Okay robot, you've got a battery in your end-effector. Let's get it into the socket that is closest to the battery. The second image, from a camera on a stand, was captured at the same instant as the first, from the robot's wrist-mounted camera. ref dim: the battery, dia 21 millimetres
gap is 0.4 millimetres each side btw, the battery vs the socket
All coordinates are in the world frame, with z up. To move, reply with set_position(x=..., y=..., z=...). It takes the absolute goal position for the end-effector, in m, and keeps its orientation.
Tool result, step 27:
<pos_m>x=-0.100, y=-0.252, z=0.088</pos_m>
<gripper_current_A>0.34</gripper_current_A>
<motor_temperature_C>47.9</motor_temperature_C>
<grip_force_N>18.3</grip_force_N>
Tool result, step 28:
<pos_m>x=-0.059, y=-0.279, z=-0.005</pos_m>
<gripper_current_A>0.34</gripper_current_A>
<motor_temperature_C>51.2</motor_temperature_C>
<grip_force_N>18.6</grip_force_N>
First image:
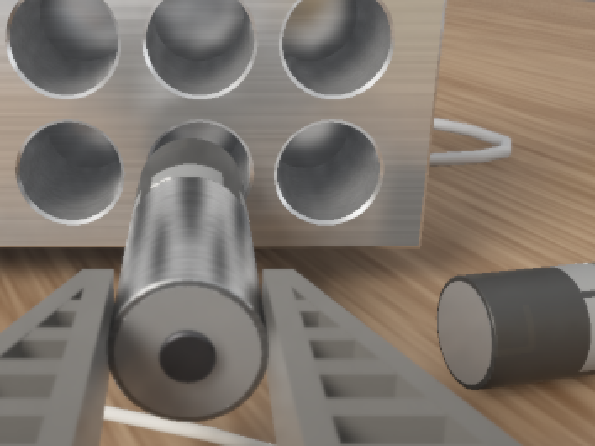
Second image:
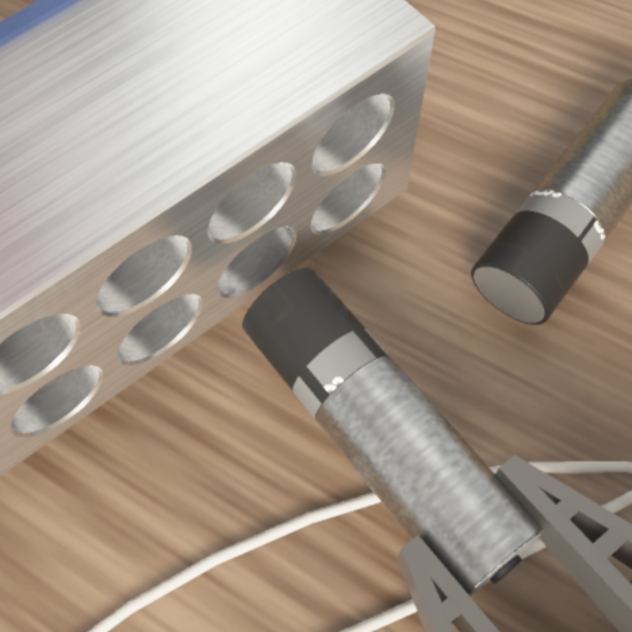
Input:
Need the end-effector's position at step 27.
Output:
x=-0.100, y=-0.252, z=0.088

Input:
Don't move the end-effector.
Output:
set_position(x=-0.059, y=-0.279, z=-0.005)
